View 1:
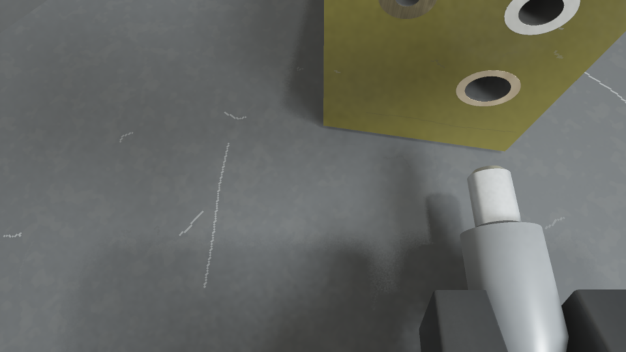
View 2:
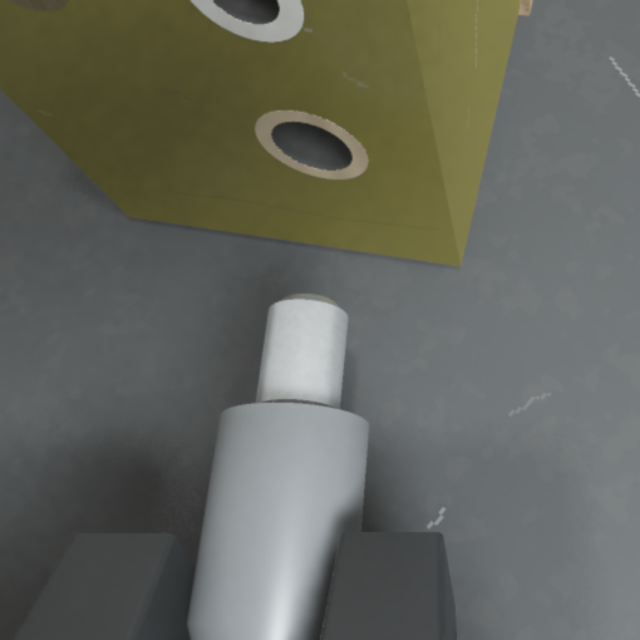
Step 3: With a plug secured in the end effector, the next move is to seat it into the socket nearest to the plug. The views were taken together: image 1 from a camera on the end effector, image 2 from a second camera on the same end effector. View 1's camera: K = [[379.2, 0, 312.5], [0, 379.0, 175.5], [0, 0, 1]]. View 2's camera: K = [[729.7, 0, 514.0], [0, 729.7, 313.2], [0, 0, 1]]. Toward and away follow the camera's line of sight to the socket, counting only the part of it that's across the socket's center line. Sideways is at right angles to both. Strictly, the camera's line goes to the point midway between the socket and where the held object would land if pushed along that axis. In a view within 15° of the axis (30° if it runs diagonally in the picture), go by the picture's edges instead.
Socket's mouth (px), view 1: (487, 89)
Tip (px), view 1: (487, 171)
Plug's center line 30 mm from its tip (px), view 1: (515, 313)
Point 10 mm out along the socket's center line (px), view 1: (487, 127)
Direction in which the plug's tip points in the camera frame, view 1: [0.00, -0.92, 0.39]
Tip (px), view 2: (310, 304)
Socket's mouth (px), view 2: (312, 147)
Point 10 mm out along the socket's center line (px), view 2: (287, 221)
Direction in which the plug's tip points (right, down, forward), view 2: [0.00, -0.92, 0.39]
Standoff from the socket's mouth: 16.9 mm
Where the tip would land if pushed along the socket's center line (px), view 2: (347, 182)
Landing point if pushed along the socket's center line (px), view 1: (487, 107)

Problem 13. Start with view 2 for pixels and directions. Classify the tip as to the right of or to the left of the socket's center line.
Right

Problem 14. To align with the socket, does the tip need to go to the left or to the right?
Left

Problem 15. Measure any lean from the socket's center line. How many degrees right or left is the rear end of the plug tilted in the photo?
9° right.

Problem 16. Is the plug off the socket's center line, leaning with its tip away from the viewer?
Yes

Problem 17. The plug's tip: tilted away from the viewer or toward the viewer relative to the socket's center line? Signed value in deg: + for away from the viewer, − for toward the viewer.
5

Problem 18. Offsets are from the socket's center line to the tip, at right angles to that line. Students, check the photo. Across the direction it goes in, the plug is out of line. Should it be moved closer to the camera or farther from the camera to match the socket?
Closer

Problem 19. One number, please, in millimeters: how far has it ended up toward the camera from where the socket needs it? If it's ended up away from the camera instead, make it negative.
-5.2 mm
